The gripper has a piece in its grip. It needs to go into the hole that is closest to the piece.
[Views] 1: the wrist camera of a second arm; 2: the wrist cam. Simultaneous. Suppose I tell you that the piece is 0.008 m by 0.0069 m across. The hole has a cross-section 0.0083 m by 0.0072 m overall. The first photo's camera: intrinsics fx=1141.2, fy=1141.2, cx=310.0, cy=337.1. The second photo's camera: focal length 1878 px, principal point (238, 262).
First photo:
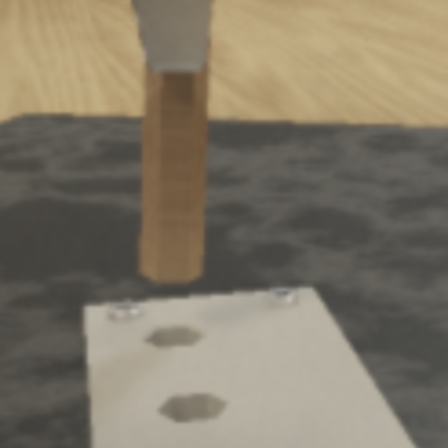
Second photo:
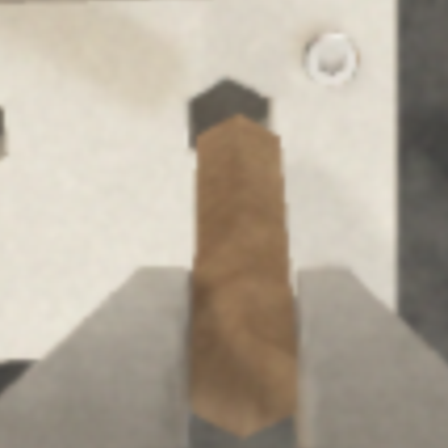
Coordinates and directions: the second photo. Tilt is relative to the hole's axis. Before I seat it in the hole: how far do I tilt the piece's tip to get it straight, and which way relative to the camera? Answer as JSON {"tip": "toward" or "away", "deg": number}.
{"tip": "away", "deg": 5}

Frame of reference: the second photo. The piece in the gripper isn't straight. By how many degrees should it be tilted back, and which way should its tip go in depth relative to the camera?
5°, tip away from the camera

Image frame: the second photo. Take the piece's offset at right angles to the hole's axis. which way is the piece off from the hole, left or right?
right
